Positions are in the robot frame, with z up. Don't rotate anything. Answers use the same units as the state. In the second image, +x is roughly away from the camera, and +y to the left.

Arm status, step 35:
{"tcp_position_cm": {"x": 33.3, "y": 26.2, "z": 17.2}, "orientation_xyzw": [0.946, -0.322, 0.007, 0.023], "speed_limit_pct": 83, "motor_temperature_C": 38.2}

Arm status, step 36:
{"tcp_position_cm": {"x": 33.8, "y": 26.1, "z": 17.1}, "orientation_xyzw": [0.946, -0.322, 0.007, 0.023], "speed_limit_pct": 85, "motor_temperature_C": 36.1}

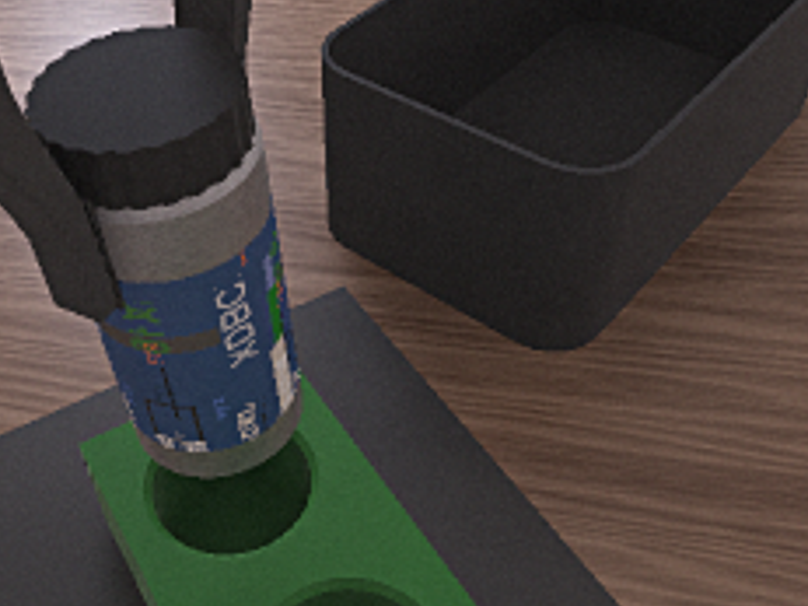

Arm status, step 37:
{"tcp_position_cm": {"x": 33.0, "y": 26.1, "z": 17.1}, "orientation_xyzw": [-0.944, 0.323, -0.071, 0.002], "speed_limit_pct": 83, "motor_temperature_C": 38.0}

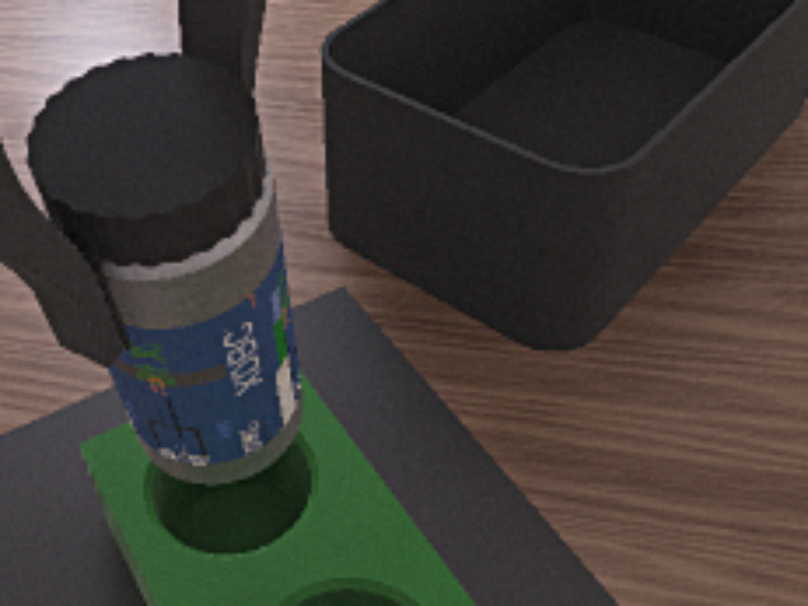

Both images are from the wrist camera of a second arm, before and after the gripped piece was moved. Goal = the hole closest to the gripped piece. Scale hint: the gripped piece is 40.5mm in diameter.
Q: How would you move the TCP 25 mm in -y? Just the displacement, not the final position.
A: {"x": 0.0, "y": -2.5, "z": 0.0}

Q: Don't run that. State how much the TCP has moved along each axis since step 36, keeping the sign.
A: {"x": -0.8, "y": 0.0, "z": 0.0}

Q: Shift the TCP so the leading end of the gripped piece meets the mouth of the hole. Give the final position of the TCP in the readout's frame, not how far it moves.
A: {"x": 33.0, "y": 26.1, "z": 14.3}
